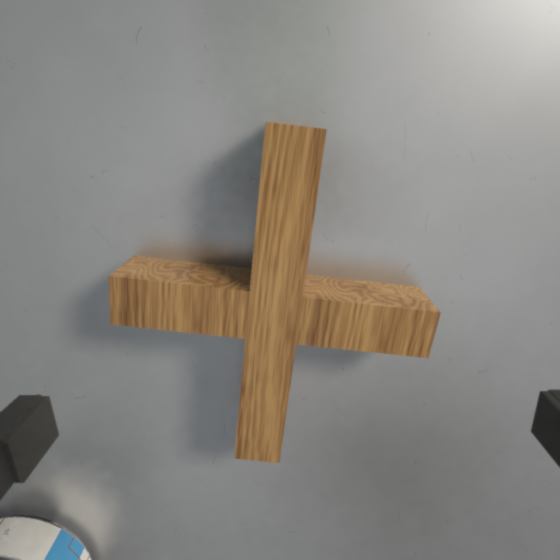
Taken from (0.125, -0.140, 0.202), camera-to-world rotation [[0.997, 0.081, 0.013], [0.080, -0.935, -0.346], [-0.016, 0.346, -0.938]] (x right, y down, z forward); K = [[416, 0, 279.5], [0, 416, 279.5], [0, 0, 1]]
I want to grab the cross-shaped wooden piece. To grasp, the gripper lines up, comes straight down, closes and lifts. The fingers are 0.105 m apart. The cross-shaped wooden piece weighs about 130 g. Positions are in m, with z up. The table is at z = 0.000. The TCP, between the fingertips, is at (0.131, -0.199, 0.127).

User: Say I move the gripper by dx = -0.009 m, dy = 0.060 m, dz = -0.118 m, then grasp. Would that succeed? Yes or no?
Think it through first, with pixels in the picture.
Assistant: Open fingertips: (159, 125) and (401, 119)
Their height above the table: 0.009 m
Way in: clear.
The fingers overlap it by 0.022 m from their tips.
Width at the pads: 0.023 m
Once gripped, the pads press on it head-on.
Weight: about 130 g
Center of mass: (274, 304), 0.082 m horizontally from the middle of where it's gripped
The pads can hold that.
Answer: Yes
